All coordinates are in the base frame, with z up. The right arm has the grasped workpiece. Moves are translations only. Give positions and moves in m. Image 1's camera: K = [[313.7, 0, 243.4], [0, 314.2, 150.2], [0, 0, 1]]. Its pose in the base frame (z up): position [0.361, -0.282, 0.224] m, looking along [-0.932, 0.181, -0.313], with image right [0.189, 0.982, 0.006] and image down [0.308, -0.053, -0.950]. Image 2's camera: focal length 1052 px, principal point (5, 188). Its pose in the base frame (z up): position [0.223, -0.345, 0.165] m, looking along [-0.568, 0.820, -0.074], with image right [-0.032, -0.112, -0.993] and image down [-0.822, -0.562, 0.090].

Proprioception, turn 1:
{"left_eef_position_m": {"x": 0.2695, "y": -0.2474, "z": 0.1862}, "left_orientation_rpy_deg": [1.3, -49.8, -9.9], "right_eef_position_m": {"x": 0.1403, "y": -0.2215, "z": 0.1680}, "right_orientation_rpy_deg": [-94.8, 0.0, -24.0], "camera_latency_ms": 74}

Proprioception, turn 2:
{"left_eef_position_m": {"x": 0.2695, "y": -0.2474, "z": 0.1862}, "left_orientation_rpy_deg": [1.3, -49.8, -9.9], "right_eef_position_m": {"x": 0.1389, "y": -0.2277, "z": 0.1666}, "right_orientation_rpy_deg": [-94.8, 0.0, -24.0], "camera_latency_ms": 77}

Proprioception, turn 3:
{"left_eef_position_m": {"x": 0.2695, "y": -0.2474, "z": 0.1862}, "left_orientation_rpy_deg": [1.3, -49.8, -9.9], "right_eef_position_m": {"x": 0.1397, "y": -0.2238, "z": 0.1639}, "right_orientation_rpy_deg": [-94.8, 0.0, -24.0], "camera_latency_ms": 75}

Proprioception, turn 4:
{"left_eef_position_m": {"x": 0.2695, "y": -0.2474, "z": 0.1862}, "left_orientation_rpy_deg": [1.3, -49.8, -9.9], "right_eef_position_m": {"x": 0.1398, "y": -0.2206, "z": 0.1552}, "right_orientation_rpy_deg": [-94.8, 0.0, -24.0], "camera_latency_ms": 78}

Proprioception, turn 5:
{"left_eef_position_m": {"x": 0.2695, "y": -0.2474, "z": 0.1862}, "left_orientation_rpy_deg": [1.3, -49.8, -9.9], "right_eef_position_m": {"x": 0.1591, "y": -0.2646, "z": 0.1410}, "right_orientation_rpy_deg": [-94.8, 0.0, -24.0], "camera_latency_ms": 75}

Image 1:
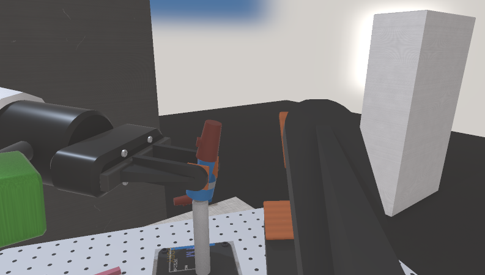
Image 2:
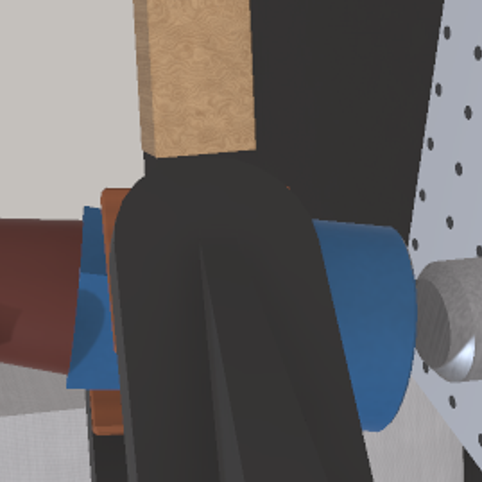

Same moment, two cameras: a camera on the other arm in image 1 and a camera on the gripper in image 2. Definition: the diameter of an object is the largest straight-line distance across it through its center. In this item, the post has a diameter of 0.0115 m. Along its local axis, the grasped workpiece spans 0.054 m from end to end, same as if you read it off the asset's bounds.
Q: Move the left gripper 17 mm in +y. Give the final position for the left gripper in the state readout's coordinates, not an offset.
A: {"x": 0.2695, "y": -0.2304, "z": 0.1862}
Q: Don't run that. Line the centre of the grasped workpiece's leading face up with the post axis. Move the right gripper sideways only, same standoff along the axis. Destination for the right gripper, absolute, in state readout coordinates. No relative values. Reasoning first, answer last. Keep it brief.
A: Now at {"x": 0.1591, "y": -0.2646, "z": 0.1410}
Move by {"x": -0.0002, "y": 0.0003, "z": 0.0000}
x: 0.1591 - 0.0002 = 0.1589
y: -0.2646 + 0.0003 = -0.2643
z: 0.1410 + 0.0000 = 0.1410
Answer: {"x": 0.1589, "y": -0.2643, "z": 0.1410}
